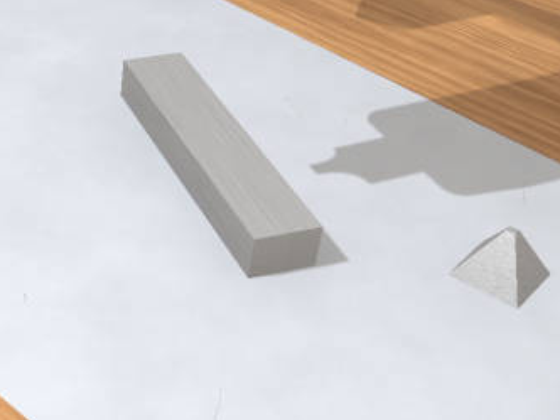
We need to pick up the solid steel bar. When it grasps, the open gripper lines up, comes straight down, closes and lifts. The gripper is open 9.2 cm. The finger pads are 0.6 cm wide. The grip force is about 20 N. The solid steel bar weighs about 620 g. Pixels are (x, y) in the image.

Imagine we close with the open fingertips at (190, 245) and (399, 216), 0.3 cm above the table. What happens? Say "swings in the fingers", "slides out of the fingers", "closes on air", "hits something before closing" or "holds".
swings in the fingers
